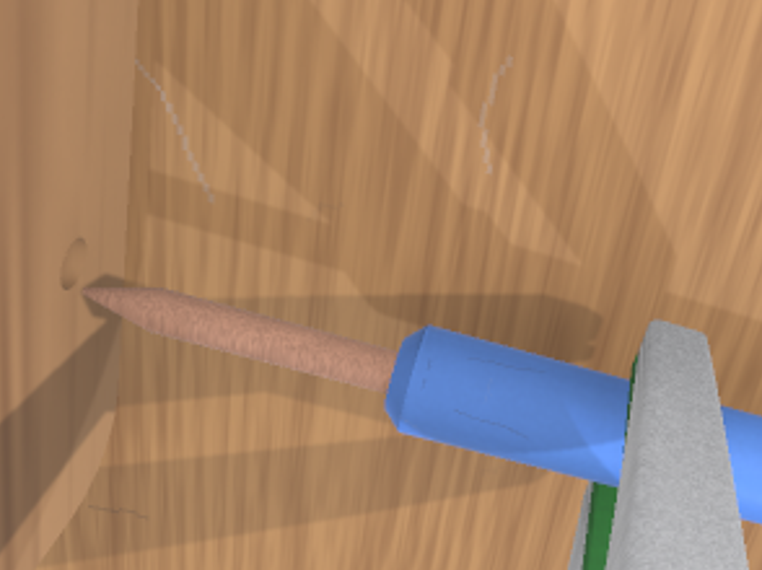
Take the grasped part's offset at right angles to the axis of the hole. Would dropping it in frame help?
No
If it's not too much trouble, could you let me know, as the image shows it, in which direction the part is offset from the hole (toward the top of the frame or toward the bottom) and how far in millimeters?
Toward the bottom of the frame, 2.3 mm
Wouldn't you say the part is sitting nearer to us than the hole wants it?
No
